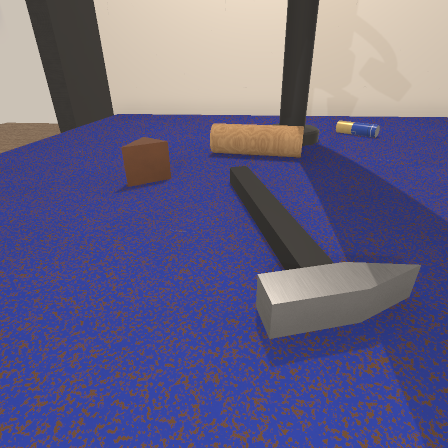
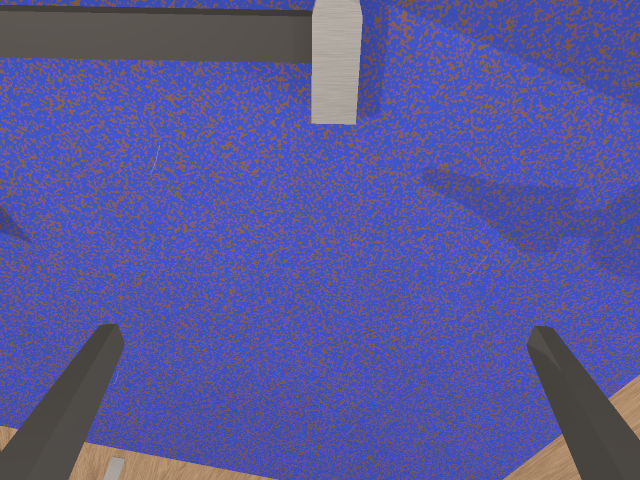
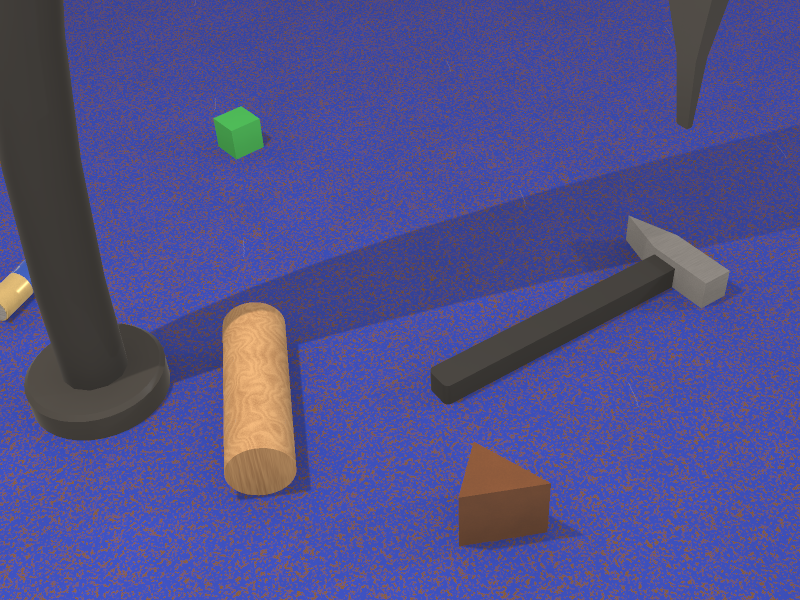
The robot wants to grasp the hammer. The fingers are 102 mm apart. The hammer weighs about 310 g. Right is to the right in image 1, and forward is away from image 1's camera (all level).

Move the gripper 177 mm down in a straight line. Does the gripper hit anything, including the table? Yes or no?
Yes
